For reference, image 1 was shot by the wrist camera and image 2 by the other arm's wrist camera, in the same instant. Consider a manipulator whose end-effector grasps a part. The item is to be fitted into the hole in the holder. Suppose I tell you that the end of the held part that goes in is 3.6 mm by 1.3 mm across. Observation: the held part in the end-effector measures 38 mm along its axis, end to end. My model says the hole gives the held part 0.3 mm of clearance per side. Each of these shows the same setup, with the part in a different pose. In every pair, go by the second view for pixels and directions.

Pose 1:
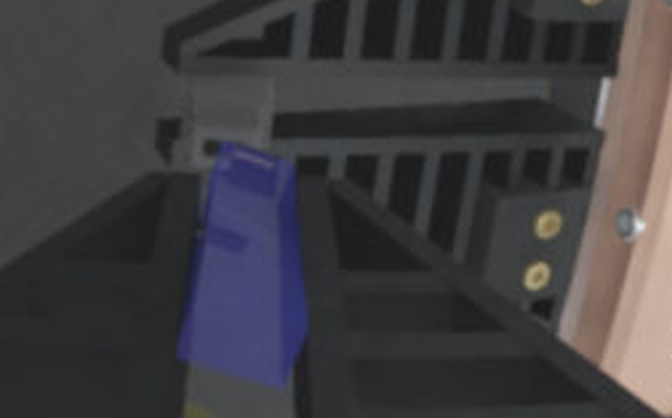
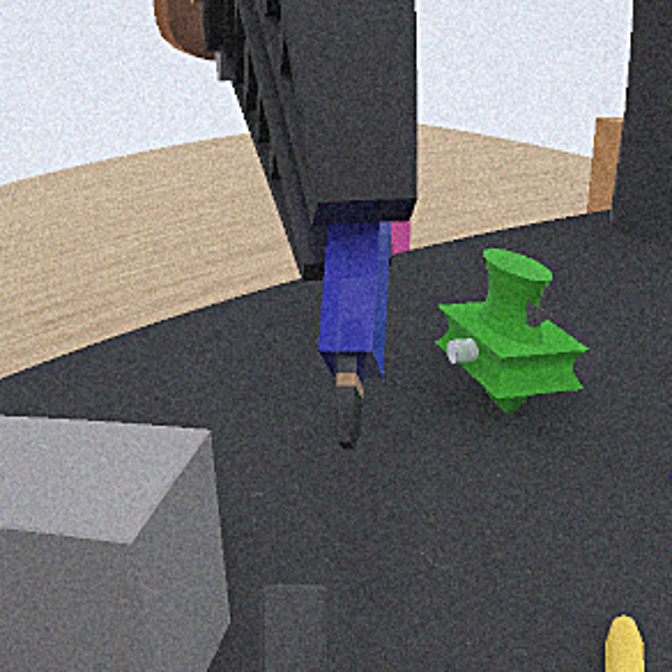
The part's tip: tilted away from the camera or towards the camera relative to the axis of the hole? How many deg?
1.0° towards
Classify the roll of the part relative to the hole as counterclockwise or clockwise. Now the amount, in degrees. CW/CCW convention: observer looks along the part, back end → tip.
13.1° clockwise
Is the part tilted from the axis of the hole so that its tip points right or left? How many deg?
4.4° left

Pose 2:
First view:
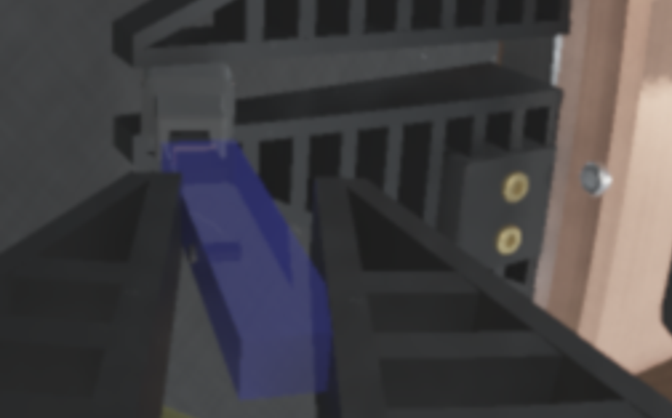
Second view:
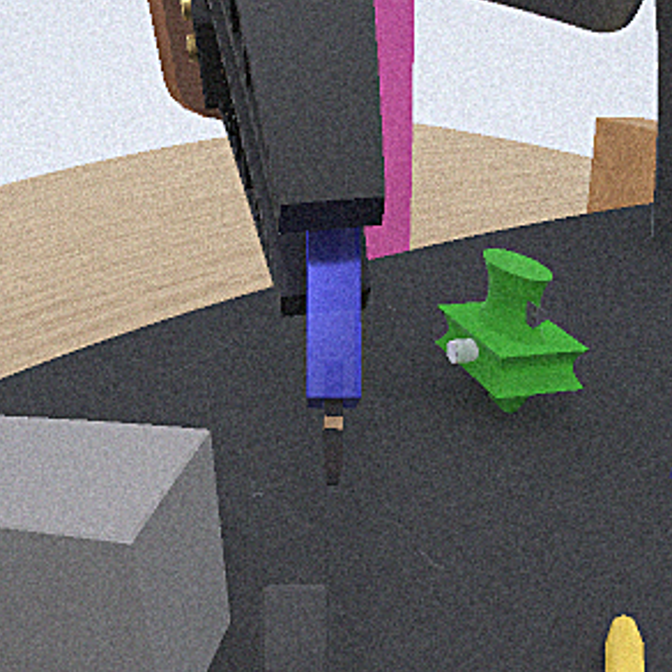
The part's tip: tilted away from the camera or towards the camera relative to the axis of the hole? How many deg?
7.2° away
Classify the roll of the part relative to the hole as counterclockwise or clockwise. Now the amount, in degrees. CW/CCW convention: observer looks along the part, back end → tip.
0.0°
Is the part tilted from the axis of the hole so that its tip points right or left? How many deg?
0.3° left

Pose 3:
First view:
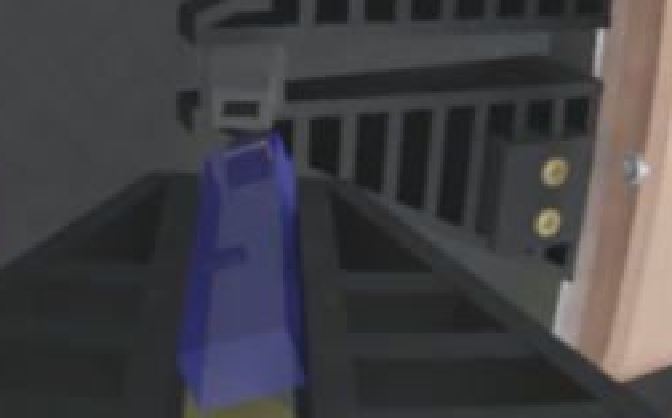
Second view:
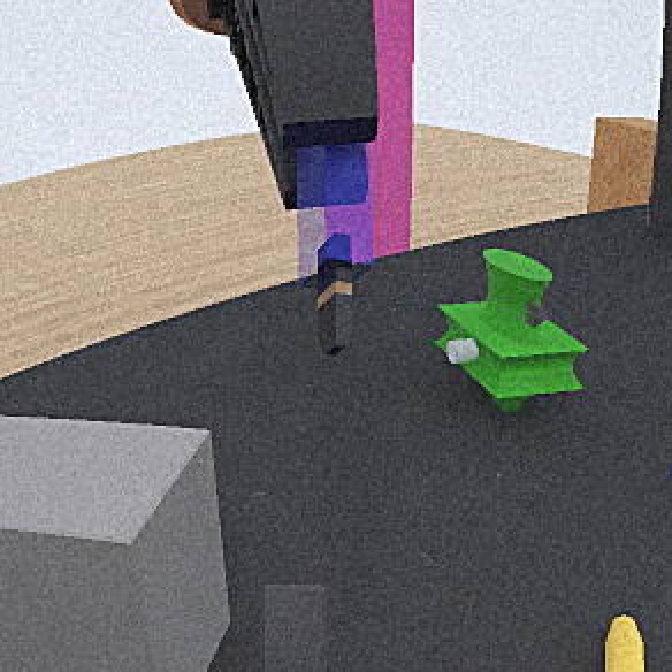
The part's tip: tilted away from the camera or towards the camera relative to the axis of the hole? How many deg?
0.0°
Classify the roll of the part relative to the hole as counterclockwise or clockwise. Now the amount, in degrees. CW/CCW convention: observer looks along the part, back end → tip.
20.5° counterclockwise
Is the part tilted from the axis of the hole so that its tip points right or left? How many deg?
0.0°

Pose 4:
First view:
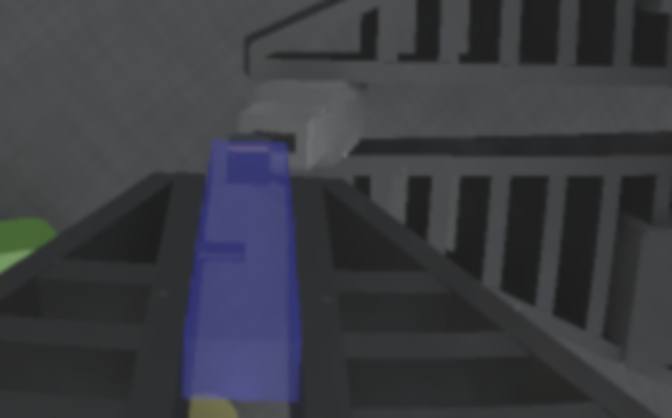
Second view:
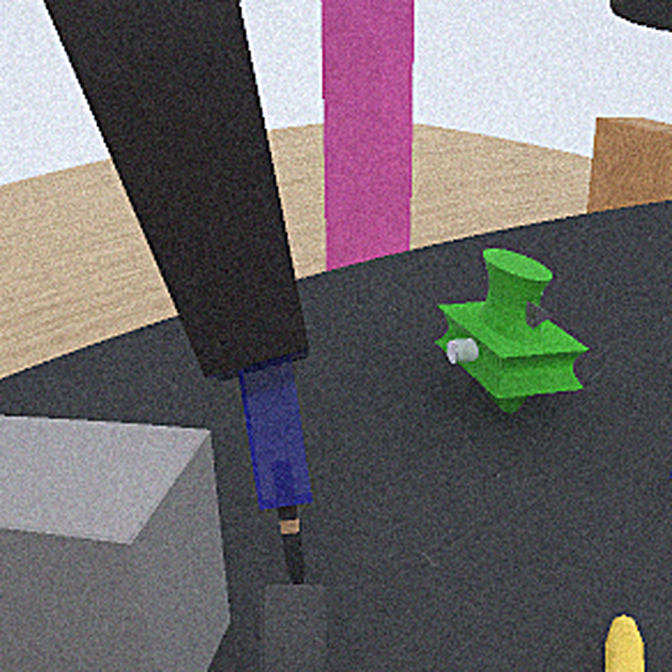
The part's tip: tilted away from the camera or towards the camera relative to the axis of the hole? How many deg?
15.7° away
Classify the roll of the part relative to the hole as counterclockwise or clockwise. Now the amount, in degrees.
1.3° clockwise
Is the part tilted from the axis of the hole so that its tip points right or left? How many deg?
8.3° right
